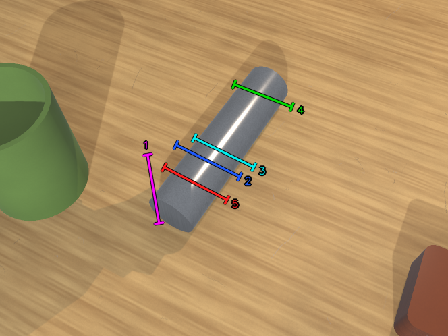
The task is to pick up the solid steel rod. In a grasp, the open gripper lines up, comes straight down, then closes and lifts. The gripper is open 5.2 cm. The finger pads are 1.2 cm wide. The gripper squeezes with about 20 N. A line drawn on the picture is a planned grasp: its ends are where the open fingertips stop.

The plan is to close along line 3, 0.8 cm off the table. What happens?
It's held firmly, and lifts cleanly.
